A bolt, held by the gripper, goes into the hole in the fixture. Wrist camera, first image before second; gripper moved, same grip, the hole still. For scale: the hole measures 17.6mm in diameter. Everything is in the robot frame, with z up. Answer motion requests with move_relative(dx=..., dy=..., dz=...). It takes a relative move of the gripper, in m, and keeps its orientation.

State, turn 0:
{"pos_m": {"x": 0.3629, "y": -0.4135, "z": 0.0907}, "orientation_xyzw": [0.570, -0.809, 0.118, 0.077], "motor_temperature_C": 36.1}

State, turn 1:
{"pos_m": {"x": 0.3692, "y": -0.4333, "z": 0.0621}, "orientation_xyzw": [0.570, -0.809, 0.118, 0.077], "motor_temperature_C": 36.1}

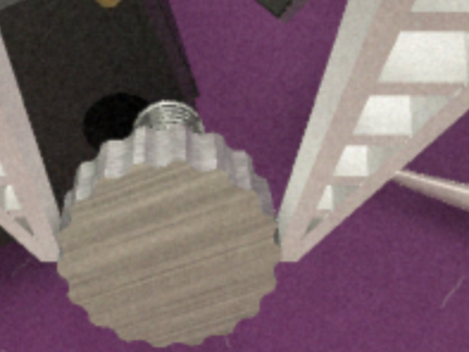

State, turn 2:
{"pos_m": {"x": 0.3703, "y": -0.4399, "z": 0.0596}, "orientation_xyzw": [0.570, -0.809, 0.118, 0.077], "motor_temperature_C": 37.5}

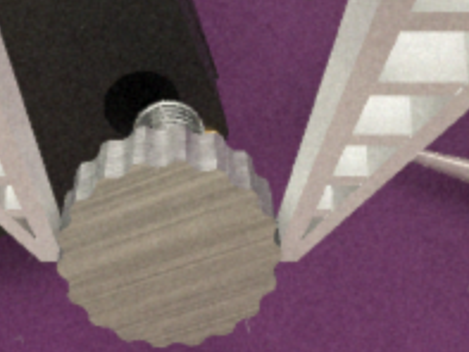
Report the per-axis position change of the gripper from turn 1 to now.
{"x": 0.0011, "y": -0.0066, "z": -0.0025}
